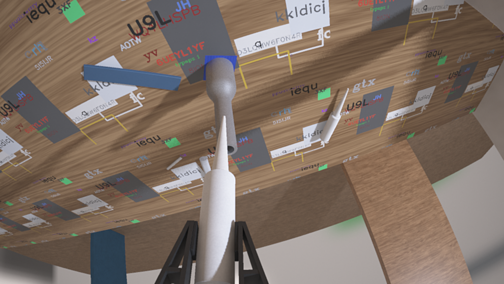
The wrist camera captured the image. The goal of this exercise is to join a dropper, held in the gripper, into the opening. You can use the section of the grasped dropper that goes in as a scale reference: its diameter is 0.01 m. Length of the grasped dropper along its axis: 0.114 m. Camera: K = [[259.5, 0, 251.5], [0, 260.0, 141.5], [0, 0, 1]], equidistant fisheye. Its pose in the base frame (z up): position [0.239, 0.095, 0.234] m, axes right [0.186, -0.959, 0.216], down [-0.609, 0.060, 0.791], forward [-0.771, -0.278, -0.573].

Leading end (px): (224, 116)
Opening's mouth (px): (227, 149)
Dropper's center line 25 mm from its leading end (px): (222, 141)
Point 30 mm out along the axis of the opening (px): (230, 181)
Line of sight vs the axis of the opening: 55 degrees
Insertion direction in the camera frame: [-0.14, -0.79, 0.59]
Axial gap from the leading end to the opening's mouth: 3.8 mm
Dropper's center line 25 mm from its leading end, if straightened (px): (227, 146)
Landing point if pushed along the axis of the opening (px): (223, 112)

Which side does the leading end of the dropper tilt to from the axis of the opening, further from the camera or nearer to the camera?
Further

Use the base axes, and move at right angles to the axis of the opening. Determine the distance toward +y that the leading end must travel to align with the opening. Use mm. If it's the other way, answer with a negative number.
-7.7

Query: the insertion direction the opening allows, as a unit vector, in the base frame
[0.00, -0.08, -1.00]

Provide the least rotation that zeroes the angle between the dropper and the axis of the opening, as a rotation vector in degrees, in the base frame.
[8, -10, 1]

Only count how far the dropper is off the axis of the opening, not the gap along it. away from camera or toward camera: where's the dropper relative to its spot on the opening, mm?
toward camera, 44.5 mm

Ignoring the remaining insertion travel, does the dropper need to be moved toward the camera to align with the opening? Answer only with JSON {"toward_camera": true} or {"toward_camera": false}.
{"toward_camera": false}

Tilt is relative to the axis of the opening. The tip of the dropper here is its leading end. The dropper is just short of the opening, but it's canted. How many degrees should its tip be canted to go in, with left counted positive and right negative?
+6°
